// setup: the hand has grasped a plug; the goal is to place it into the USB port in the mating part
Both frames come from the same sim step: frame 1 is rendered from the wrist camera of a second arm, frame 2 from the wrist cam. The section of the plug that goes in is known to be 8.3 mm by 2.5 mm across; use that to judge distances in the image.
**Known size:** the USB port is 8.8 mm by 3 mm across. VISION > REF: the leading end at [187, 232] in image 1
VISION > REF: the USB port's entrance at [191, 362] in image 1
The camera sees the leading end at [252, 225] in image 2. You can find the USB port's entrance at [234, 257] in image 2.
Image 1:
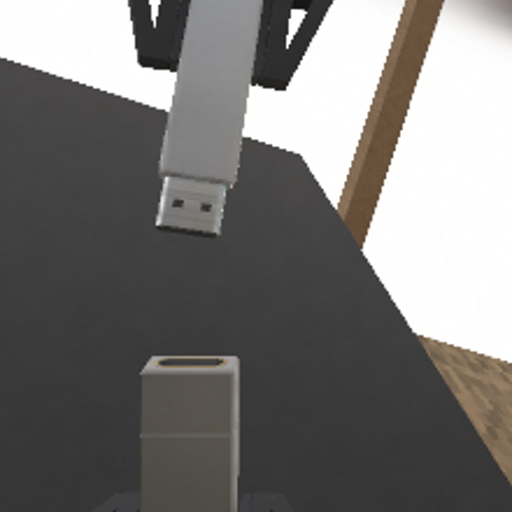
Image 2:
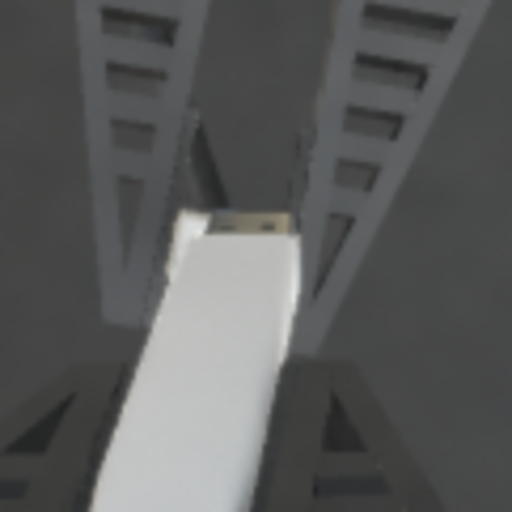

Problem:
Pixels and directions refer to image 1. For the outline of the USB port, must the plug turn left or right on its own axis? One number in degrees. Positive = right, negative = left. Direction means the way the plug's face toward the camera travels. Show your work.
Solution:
Across its leading end, its midline runs from [155, 228] to [218, 237]
Matched to the USB port, that would run from [155, 229] to [218, 235]
So it's rolled about 12° right
=> -12
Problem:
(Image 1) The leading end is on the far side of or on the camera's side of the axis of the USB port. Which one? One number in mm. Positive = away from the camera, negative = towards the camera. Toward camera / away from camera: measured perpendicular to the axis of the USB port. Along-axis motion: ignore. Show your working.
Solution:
Leading end at [187, 232], USB port at [191, 362]
Gap along the axis ≈ 17.5 mm
Pushed straight in, it lands at [185, 370]
Its miss has a component of 8.1 px towards the camera
Scale that way ≈ 2.44 px/mm
Offset = 8.1 / 2.44 = 3.3 mm
=> -3.3
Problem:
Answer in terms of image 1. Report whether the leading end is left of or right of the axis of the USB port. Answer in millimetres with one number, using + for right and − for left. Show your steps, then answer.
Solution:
Leading end at [187, 232], USB port at [191, 362]
Gap along the axis ≈ 17.5 mm
Pushed straight in, it lands at [185, 370]
Its miss has a component of 5.4 px left
Scale that way ≈ 7.77 px/mm
Offset = 5.4 / 7.77 = 0.7 mm
=> -0.7
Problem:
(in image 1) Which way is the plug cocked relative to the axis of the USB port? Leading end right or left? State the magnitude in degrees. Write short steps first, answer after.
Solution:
Leading end at [187, 232]
30 mm back along its center line: [222, 27]
If it were straight, that would be at [189, 2]
The difference has a component of 34.4 px right
At about 7.29 px/mm, that's 34.4 / 7.29 = 4.7 mm
Its rear end leans asin(4.7 / 30) = 9° that way, so its leading end points left
=> Left, 9°
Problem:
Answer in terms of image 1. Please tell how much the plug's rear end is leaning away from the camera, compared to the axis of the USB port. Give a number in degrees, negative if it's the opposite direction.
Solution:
23
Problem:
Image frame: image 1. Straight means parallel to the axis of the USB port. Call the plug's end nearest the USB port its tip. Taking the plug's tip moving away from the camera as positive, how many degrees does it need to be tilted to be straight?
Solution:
23°
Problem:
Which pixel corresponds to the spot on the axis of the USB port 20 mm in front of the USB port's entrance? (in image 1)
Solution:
[192, 209]
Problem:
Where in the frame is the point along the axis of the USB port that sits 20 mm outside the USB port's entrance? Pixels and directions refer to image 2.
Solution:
[244, 267]
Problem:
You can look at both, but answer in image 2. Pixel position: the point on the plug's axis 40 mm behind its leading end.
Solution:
[177, 490]
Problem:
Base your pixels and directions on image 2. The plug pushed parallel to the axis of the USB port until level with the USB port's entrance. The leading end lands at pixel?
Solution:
[243, 221]
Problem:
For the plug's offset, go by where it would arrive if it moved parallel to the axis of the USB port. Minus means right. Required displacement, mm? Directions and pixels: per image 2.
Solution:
0.7 mm
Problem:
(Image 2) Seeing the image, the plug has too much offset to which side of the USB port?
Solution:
The right
